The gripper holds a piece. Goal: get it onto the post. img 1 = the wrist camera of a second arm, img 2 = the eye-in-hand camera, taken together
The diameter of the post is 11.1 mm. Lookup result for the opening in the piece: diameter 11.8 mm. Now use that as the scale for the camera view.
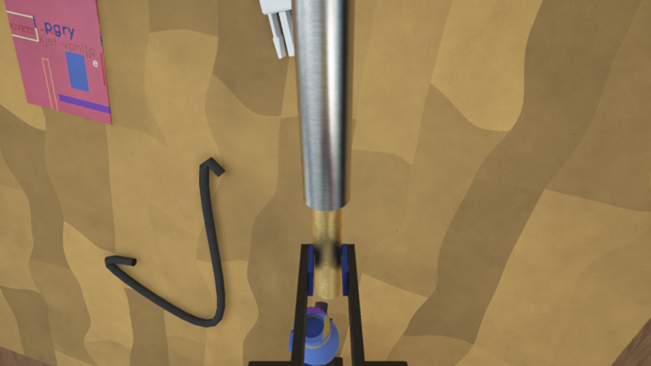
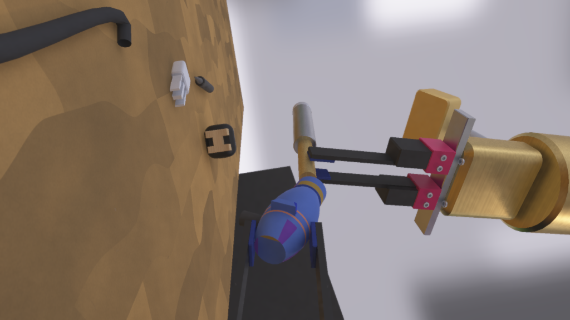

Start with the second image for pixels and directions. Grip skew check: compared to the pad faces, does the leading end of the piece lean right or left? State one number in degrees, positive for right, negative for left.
+22

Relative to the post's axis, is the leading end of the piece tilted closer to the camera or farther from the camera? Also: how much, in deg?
farther, 4°

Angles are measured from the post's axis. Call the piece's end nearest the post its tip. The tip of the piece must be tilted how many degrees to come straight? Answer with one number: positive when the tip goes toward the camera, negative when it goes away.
+4°

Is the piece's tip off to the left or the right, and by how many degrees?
The right, 22°

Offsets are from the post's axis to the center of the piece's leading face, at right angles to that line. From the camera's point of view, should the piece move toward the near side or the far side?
Toward the far side.

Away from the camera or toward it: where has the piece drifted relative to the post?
Toward it
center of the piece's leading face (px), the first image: (311,324)
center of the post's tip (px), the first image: (328,289)
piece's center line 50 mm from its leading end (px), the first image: (318,346)
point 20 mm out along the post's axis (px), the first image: (329,317)
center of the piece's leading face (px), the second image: (311,190)
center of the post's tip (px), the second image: (307,179)
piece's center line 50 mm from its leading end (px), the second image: (274,243)
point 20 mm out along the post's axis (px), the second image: (309,197)
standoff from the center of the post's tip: 25.9 mm
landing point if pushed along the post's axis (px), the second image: (309,168)
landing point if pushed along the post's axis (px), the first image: (309,288)
